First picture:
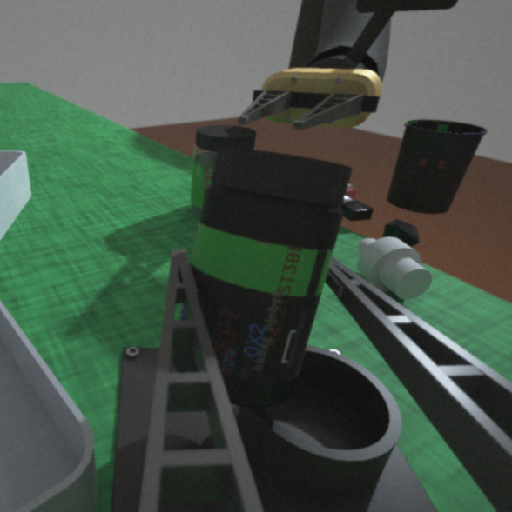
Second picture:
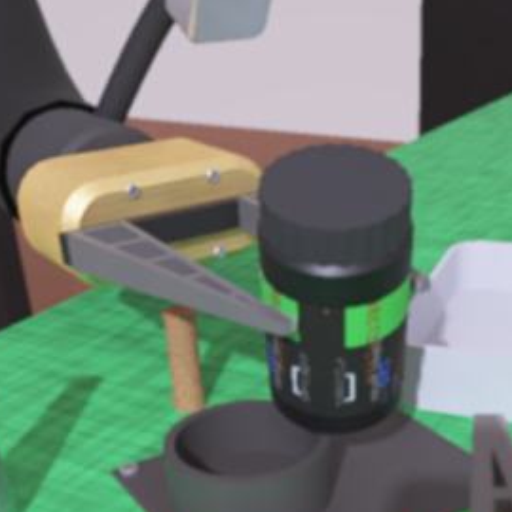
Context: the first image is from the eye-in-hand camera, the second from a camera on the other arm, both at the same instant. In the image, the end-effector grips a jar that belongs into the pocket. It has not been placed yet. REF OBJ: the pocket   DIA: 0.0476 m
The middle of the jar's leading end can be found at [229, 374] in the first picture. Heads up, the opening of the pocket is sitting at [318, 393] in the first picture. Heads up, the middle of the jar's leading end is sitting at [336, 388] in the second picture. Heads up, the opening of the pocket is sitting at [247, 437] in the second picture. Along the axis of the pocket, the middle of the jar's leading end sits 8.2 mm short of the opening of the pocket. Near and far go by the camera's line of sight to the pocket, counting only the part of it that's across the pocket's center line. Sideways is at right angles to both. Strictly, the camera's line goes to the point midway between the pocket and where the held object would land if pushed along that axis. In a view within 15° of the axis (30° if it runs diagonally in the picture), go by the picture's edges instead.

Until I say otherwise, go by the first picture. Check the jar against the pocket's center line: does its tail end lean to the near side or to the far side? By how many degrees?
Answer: far side, 19 degrees
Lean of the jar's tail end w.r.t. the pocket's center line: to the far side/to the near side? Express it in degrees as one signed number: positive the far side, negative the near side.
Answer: 19
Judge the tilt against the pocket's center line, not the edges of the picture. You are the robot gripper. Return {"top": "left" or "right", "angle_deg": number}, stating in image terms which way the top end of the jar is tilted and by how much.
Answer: {"top": "right", "angle_deg": 2}
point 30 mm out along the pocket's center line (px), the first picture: [337, 332]
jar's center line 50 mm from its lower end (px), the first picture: [260, 245]
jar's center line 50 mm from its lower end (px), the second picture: [335, 271]
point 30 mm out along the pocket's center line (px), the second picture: [240, 354]
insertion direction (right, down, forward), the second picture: [0.02, 0.88, 0.48]
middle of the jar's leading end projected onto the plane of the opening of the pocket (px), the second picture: [336, 409]
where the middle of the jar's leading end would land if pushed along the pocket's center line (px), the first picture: [227, 389]
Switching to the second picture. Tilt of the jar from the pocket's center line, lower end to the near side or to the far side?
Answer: far side
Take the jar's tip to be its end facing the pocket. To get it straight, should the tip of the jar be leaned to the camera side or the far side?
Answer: Lean it 19° to the camera side.
